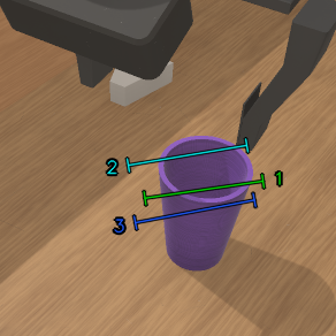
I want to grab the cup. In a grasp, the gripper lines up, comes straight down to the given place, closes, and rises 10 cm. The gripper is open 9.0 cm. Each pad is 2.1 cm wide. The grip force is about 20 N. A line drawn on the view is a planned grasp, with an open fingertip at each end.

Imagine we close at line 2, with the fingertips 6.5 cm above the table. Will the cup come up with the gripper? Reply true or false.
false
